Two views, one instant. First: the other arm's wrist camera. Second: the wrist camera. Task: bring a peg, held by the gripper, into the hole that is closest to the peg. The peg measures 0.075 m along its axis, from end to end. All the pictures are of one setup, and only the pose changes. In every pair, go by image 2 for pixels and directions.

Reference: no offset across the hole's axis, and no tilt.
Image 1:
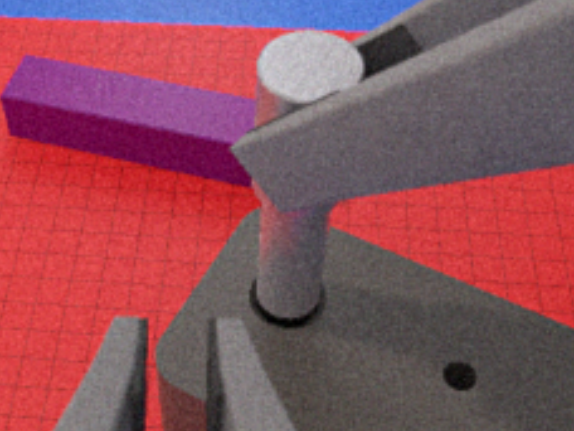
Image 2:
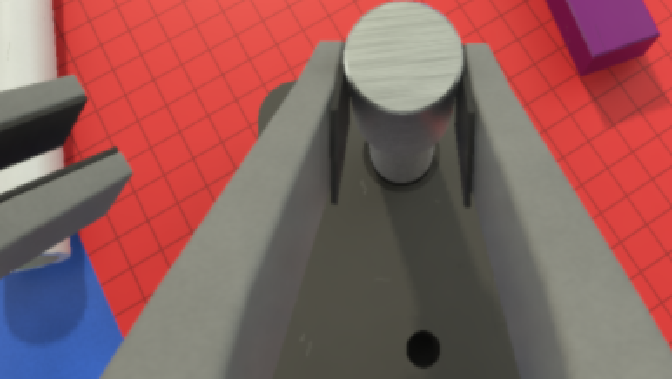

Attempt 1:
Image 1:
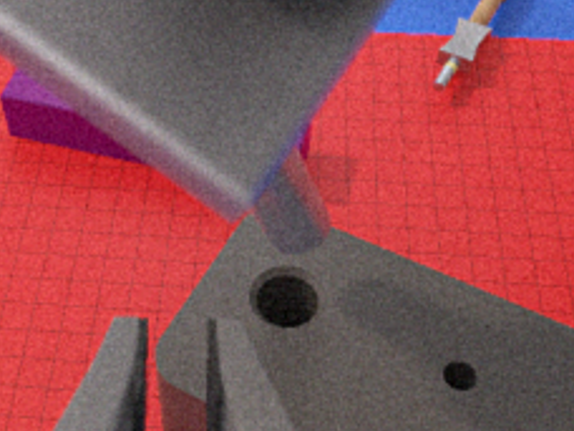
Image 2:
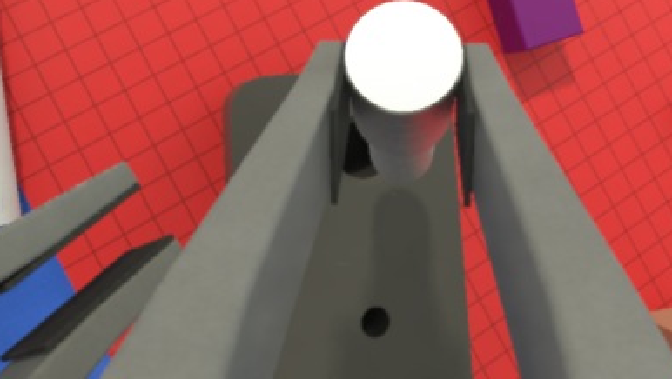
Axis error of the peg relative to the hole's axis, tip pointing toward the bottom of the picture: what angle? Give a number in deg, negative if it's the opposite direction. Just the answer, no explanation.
15
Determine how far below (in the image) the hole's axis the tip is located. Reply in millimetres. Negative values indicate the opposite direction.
-1
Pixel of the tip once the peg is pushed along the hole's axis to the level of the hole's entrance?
(380, 147)
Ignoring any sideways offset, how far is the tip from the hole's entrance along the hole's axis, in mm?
22 mm
